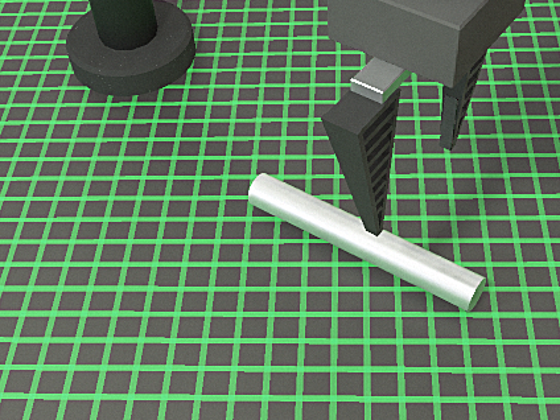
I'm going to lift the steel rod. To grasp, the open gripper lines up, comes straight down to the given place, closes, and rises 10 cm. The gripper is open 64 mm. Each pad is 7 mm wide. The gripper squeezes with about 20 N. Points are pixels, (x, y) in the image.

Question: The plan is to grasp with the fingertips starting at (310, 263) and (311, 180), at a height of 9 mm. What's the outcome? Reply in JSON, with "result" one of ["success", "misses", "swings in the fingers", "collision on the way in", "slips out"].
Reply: {"result": "swings in the fingers"}
